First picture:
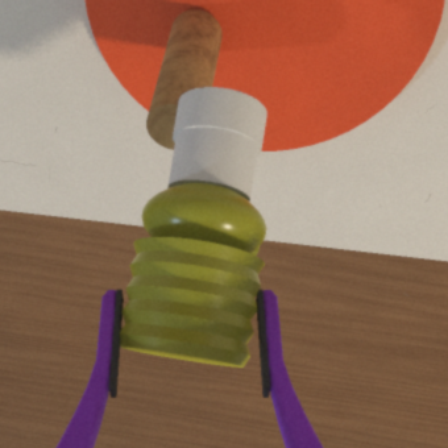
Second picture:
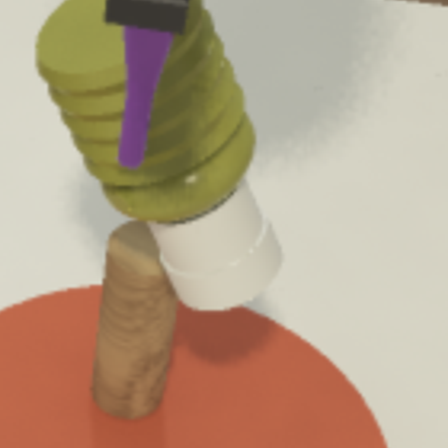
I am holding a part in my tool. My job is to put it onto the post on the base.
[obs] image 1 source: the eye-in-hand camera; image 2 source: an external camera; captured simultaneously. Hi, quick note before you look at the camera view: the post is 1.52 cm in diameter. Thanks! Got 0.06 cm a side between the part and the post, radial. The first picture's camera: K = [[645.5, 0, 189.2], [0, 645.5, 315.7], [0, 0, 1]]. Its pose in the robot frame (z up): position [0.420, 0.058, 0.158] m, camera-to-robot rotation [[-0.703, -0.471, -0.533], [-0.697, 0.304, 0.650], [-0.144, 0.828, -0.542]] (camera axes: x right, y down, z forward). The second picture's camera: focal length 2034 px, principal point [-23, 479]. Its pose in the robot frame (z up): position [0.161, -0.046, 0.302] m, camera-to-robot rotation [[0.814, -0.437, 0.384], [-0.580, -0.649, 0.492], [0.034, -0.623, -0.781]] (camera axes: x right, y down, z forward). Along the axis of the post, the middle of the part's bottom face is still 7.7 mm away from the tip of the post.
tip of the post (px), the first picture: [173, 133]
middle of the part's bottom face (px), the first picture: [222, 107]
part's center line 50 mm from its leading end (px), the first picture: [188, 320]
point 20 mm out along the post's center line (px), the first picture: [160, 188]
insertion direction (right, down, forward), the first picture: [0.14, -0.83, 0.54]
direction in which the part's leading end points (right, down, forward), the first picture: [0.16, -0.98, 0.10]
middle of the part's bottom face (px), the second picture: [229, 271]
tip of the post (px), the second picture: [147, 239]
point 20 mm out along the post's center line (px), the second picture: [158, 161]
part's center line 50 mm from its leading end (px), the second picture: [130, 58]
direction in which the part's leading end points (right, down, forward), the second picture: [0.41, 0.65, 0.64]
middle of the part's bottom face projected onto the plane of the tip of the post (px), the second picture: [223, 301]
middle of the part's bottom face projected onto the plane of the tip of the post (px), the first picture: [226, 86]
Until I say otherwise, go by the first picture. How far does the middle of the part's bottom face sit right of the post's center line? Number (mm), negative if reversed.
10.5
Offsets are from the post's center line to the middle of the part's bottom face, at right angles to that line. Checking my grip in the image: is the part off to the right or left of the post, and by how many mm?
Right, 10.5 mm
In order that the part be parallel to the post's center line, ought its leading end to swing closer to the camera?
no
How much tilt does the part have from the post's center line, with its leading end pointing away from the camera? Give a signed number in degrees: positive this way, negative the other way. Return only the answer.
-27
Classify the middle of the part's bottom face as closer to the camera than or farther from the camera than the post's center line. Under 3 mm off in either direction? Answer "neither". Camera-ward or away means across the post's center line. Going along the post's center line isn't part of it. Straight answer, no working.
closer
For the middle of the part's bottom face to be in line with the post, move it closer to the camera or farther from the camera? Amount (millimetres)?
farther, 17.7 mm
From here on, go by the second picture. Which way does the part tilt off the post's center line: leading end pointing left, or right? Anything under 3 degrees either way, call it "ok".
right
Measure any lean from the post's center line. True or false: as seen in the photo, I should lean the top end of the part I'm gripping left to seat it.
False
